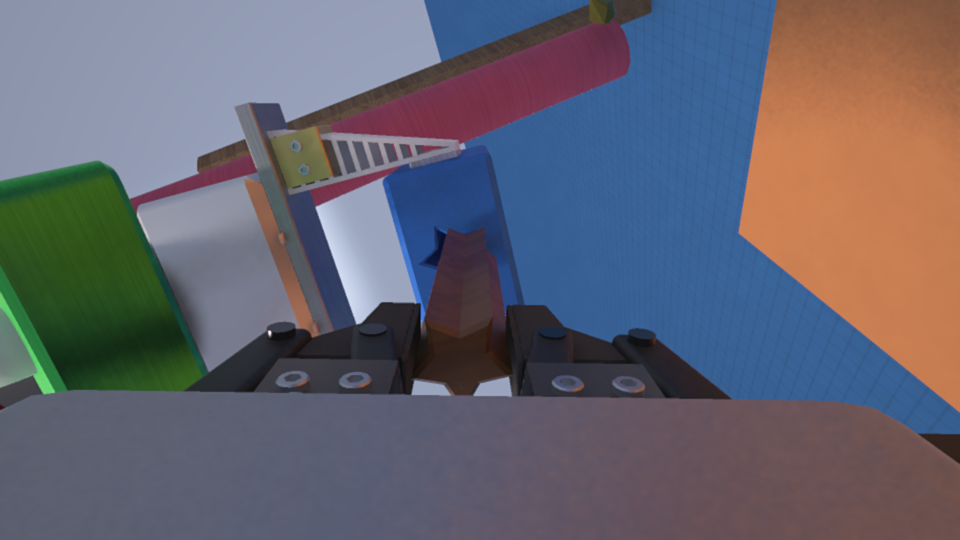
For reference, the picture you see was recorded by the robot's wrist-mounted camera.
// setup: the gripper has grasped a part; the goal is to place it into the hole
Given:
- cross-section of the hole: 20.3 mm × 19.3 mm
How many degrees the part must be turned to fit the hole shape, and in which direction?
7° clockwise
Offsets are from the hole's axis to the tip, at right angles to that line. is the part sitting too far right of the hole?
yes
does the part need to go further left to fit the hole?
yes
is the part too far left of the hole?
no
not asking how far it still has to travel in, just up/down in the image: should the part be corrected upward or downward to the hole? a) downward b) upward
a
